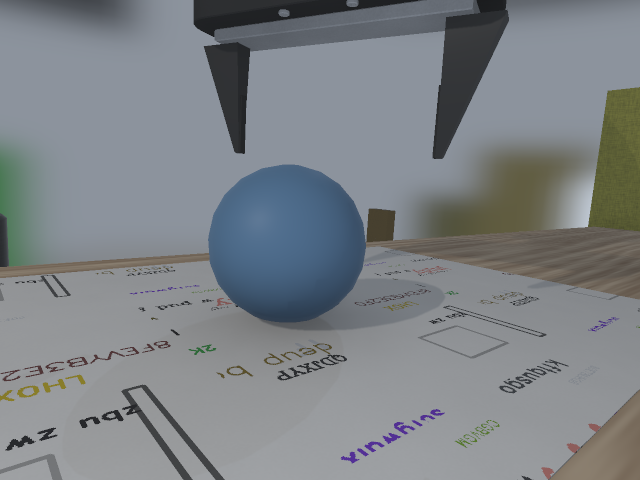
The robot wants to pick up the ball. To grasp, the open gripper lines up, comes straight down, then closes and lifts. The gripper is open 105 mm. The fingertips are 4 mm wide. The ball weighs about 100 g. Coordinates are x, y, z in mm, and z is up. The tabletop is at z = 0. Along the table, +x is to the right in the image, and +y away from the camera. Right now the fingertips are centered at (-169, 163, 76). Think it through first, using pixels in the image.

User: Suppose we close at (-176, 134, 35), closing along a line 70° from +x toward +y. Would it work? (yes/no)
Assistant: Open fingertips: (247, 264) and (342, 233)
Their height above the table: 35 mm
Way in: clear.
The fingers overlap it by 34 mm from their tips.
Width at the pads: 67 mm
Once gripped, the pads press on it about 20° from head-on.
Weight: about 100 g
Center of mass: (288, 243), 9 mm horizontally from the middle of where it's gripped
The pads can hold that.
Answer: yes
